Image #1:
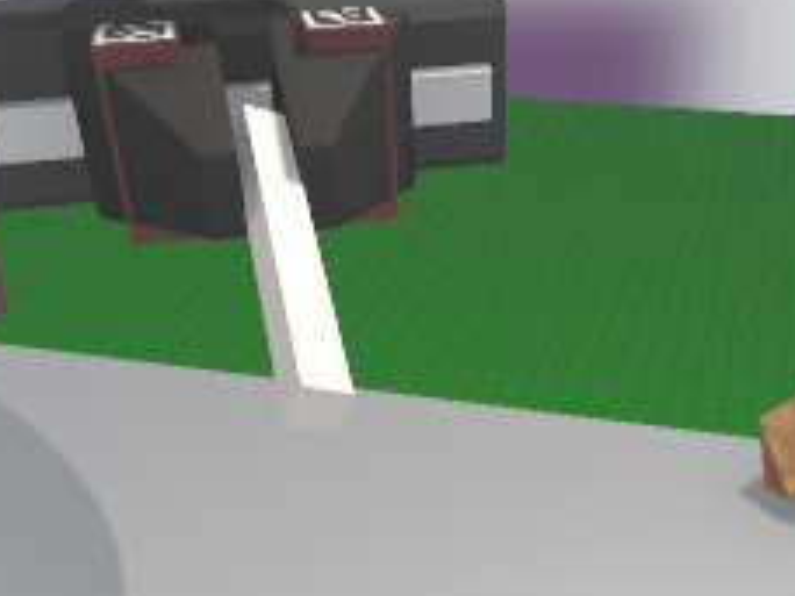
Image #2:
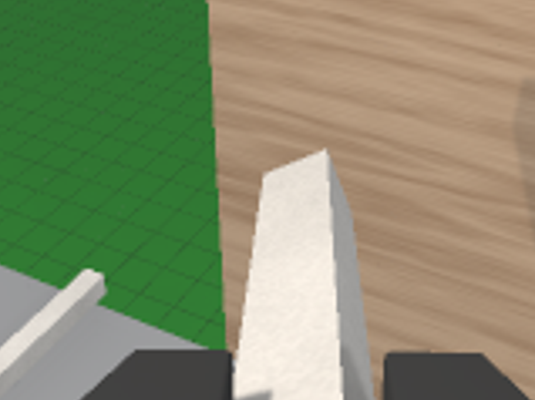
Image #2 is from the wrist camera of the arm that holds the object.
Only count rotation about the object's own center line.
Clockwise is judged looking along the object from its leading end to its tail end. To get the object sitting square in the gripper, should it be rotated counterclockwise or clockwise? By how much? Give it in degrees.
counterclockwise, 22°
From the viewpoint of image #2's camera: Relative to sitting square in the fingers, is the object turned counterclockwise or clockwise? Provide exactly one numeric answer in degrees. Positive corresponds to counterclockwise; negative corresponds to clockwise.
22
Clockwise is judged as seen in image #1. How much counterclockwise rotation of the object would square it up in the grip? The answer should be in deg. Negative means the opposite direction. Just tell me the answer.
22
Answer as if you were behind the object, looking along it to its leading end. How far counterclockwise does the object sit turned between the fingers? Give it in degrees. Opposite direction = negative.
22
